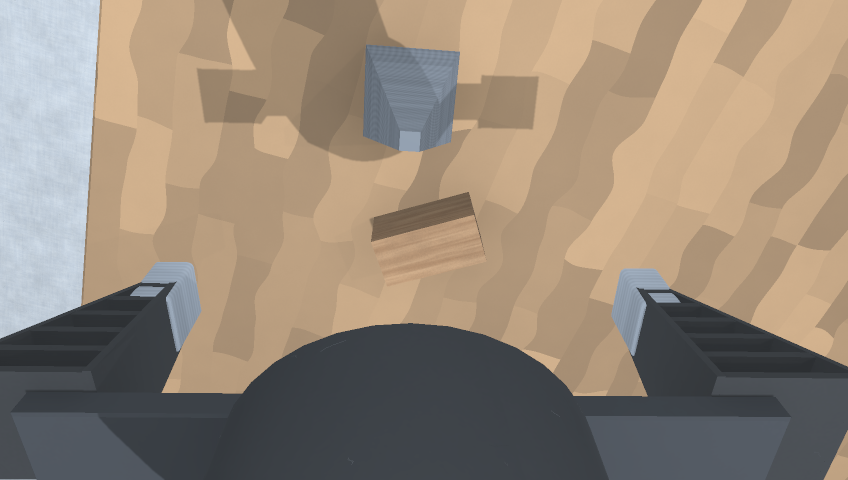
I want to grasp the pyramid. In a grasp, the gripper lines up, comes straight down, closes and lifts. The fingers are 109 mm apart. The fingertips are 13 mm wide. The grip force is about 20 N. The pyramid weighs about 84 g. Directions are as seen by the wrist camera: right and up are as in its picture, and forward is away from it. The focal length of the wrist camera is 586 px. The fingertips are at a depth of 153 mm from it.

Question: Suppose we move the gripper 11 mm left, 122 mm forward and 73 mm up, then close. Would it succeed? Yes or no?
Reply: Yes
